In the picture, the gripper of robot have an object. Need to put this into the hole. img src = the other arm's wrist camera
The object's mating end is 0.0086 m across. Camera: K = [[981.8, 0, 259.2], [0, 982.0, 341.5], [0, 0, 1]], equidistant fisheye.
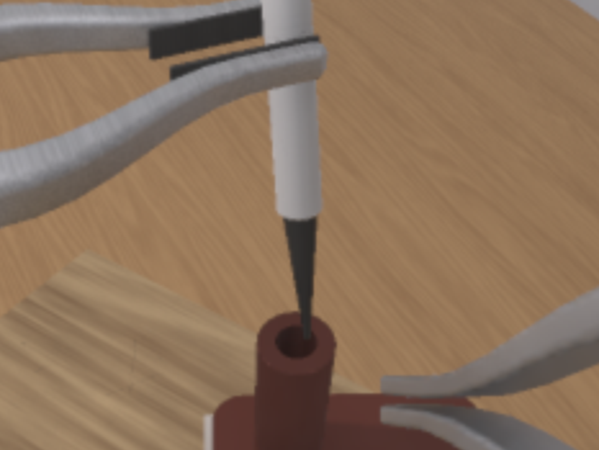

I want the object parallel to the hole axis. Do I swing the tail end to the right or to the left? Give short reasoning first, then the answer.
Leading end at (307, 337)
50 mm back along its center line: (296, 156)
If it were straight, that would be at (320, 197)
The difference has a component of 27.6 px to the left
At about 4.48 px/mm, that's 27.6 / 4.48 = 6.2 mm
Its tail end leans asin(6.2 / 50) = 7° that way, so its leading end points to the right
So: right
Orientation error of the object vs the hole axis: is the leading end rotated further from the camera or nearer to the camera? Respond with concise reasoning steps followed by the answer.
If it were straight, the object would be seen about 38° from end-on
It's seen about 57° from end-on
Its tail end leans 57 - 38 = 19° further from the camera, so its leading end points nearer to the camera
So: nearer
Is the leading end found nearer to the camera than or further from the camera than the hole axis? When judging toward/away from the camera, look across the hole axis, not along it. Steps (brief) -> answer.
Leading end at (307, 337), hole at (296, 341)
Gap along the axis ≈ 8.8 mm
Pushed straight in, it lands at (305, 357)
Its miss has a component of 15.0 px nearer to the camera
Scale that way ≈ 3.03 px/mm
Offset = 15.0 / 3.03 = 5.0 mm
So: nearer
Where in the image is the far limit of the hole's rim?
(298, 325)
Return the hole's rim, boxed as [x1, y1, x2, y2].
[275, 325, 317, 358]
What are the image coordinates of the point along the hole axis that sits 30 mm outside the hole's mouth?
(302, 267)
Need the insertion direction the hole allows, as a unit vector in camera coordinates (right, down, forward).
[-0.02, 0.60, 0.80]
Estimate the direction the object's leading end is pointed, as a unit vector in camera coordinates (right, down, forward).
[0.07, 0.83, 0.55]
